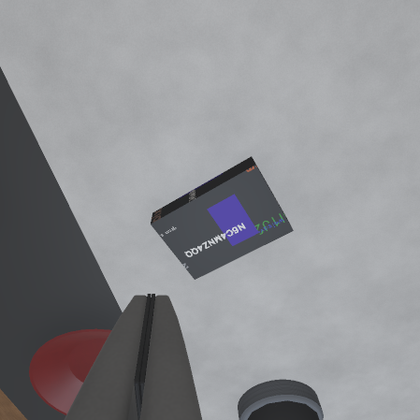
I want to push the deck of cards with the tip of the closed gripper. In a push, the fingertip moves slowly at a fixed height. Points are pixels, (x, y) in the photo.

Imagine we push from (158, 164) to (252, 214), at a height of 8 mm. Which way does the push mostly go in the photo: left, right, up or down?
right

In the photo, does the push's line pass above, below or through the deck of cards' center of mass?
Above it

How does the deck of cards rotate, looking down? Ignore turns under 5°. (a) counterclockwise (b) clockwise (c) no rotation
b
